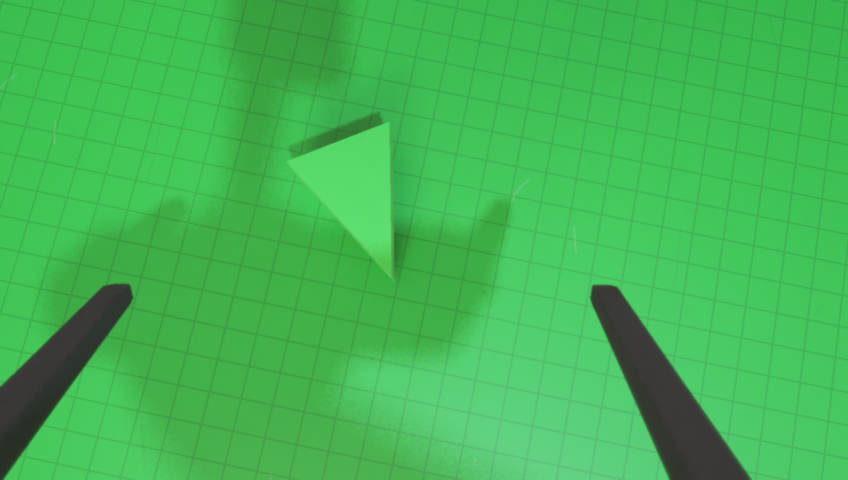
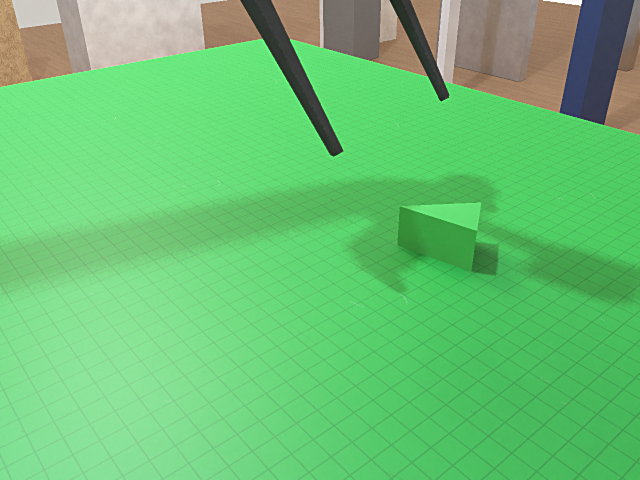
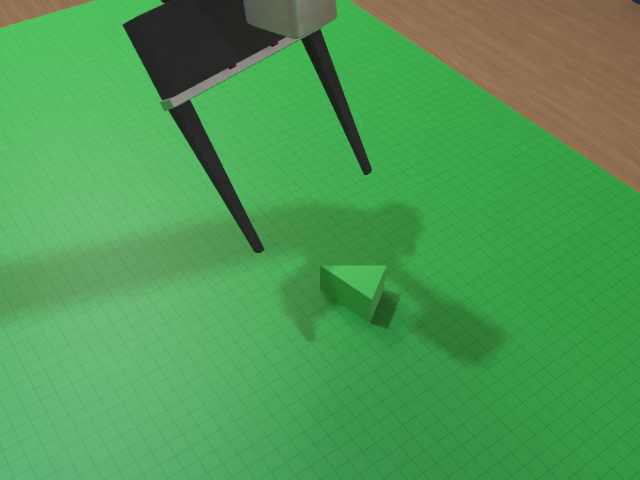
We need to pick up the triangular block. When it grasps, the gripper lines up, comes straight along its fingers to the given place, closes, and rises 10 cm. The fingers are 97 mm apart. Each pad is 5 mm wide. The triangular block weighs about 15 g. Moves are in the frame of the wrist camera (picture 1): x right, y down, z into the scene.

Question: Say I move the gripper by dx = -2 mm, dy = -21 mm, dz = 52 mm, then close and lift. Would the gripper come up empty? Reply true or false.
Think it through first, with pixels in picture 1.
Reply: Open fingertips: (206, 207) and (535, 208)
Their height above the table: 20 mm
Way in: clear.
The fingers overlap it by 8 mm from their tips.
Width at the pads: 18 mm
Once gripped, the pads press on it about 20° from head-on.
Weight: about 15 g
Center of mass: (359, 194)
The pads can hold that.
Answer: false
